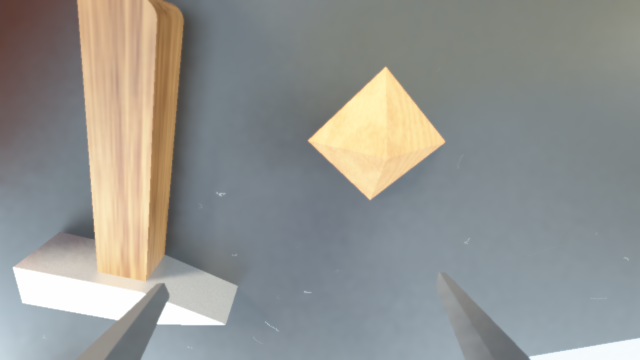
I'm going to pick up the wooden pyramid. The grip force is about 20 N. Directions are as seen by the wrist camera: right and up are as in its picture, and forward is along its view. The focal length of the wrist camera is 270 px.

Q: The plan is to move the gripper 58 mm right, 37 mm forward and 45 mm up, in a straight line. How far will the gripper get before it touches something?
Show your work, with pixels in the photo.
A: Path of the gripper's tip: (301, 283) to (416, 171)
Height above the table: 70 mm to 17 mm
Nothing is in the way.
Answer: All the way
